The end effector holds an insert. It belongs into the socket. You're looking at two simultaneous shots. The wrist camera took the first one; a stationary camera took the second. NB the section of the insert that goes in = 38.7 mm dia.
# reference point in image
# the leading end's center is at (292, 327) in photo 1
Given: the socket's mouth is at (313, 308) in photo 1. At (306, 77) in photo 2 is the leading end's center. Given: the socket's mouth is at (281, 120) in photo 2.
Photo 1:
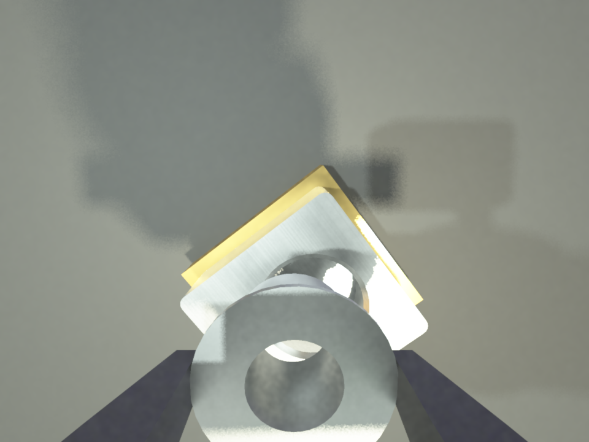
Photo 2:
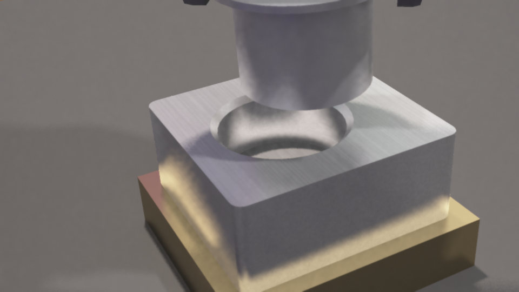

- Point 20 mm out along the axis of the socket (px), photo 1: (316, 334)
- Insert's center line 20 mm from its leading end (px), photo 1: (293, 359)
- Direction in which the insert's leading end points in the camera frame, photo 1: [-0.02, -0.14, 0.99]
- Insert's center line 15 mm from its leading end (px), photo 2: (303, 29)
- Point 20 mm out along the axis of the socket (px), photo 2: (278, 60)
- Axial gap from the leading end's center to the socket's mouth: 14.6 mm
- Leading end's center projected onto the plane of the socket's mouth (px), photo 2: (307, 120)
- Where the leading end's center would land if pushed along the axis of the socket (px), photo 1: (293, 309)
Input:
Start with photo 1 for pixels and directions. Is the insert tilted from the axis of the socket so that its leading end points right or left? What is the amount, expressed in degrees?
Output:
1 deg left
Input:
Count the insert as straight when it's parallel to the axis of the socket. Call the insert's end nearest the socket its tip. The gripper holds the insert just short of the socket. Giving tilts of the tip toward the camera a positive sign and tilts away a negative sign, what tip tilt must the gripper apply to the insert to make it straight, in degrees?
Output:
+2°
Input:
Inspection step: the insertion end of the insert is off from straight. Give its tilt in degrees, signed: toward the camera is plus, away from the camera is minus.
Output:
-2°
